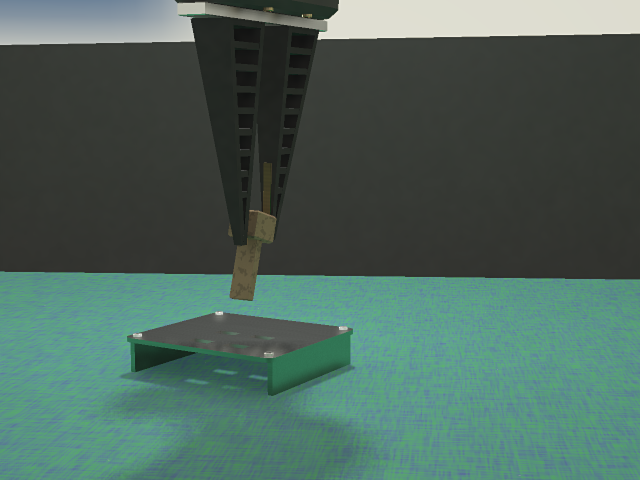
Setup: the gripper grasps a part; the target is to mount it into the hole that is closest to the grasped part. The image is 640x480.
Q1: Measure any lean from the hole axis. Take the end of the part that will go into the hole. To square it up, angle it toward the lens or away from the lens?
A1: Away from the lens
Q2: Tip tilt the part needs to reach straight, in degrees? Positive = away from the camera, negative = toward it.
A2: +13.5°
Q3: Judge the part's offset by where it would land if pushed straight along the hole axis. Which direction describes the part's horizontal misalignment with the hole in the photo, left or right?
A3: Right
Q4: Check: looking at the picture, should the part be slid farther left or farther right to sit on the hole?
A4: Farther left
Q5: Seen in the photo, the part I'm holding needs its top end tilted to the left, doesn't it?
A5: Yes
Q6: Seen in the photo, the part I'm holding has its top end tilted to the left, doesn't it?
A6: No
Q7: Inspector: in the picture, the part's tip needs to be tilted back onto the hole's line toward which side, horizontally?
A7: Right
